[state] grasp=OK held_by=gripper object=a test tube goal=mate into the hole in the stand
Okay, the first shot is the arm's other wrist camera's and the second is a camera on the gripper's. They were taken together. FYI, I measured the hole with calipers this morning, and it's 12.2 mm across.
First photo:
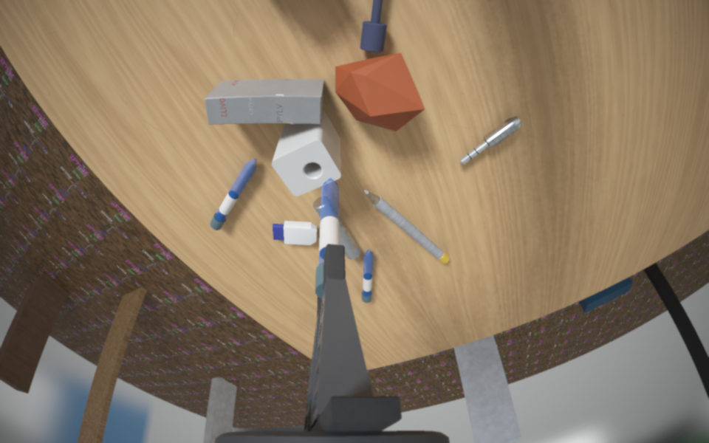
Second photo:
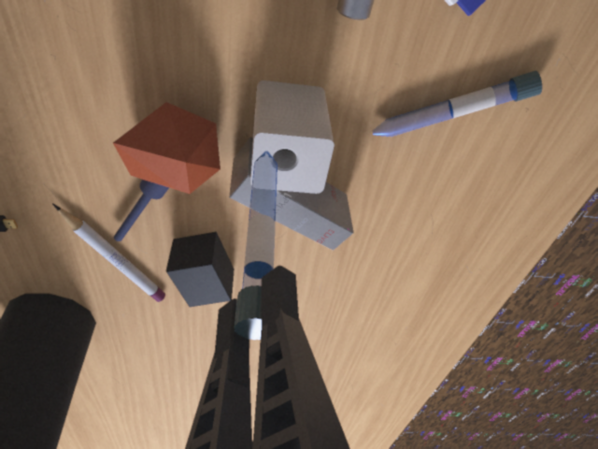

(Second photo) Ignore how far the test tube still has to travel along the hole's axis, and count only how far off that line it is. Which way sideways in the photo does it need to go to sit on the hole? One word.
right
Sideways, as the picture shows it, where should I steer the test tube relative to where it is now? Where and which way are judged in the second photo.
Further right
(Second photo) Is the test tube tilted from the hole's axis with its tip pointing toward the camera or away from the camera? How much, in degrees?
2° toward
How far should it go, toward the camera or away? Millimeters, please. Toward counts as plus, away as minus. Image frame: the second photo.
-9 mm
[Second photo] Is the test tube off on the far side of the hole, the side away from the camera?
No
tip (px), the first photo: (330,179)
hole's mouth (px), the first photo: (312,170)
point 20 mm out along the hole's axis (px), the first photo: (311,187)
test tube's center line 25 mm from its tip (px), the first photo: (330,201)
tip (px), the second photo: (266,153)
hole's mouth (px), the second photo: (284,160)
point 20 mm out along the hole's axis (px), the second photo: (285,185)
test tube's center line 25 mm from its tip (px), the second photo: (264,188)
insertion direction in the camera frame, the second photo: [-0.04, -0.71, 0.70]
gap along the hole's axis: 7 mm
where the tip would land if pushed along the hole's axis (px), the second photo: (266,144)
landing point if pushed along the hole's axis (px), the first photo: (330,173)
